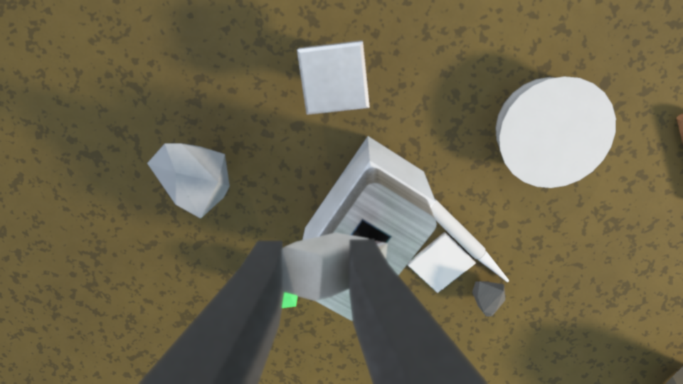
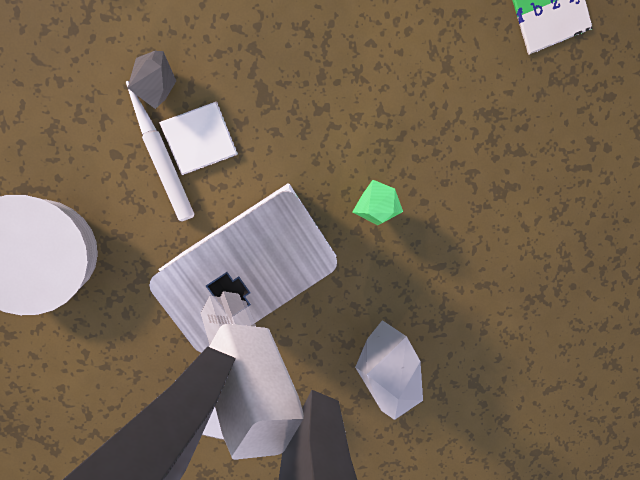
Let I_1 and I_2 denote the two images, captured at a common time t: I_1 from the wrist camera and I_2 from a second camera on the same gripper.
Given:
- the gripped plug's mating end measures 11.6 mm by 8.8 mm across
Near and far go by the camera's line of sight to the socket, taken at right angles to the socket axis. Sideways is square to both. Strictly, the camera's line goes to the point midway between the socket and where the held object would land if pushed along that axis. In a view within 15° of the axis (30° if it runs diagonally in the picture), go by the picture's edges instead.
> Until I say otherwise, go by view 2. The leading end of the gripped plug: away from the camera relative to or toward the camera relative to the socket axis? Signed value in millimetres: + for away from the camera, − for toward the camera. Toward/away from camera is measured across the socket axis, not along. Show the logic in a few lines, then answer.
View 2: tip at (223, 306), socket at (228, 295)
View 1: tip at (371, 249), socket at (371, 235)
Let g be the gap along the axis, d the offset away from view 2's camera, and s the offset to the right in view 2
s ≈ 0.0 mm
In view 2 it looks 3.4 mm out along the axis: 0.29 g + 0.96 d = 3.4
In view 1 it looks 4.8 mm out along the axis: 0.45 g - 0.89 d - 0.09 s = 4.8
Solving: g = 11.1 mm, d = 0.2 mm
Final answer: 0.2
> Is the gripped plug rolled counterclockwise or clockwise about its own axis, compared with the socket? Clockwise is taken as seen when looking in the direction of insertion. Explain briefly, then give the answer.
Across its tip, its midline runs from (204, 303) to (240, 308)
Matched to the socket, that would run from (212, 295) to (233, 315)
So it's rolled about 33° counterclockwise
Final answer: Counterclockwise
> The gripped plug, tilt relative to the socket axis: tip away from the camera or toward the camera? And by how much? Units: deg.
18 deg toward
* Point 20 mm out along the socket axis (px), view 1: (372, 262)
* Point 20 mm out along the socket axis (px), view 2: (219, 314)
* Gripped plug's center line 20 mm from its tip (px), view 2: (241, 357)
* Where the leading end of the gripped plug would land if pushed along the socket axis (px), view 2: (228, 296)
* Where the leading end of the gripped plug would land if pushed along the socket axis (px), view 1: (371, 235)
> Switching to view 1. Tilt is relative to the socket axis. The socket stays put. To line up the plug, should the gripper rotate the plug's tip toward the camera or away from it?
Rotate the tip 20° toward the camera.
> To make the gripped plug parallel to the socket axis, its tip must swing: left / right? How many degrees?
27 deg left
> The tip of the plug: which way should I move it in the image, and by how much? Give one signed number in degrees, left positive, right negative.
27°
